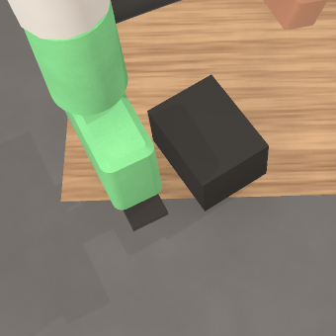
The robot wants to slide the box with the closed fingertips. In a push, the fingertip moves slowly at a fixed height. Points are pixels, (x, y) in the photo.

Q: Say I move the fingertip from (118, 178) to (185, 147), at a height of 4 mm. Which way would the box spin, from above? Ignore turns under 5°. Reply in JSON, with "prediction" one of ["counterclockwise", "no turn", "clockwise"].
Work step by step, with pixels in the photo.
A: In the photo, it goes mostly right.
The center of mass is at (208, 142). Projected to the push's height, it's at (208, 153).
The push's line passes above the center of mass.
Pushing right, above the center of mass, turns it clockwise.
Answer: {"prediction": "clockwise"}
